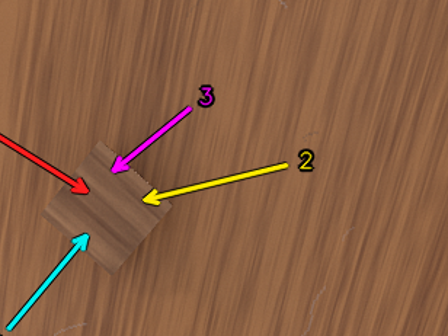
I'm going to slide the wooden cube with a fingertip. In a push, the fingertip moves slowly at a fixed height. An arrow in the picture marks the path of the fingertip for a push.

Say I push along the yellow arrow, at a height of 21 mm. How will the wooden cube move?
It slides, and turns clockwise by about 10° (seen from above).
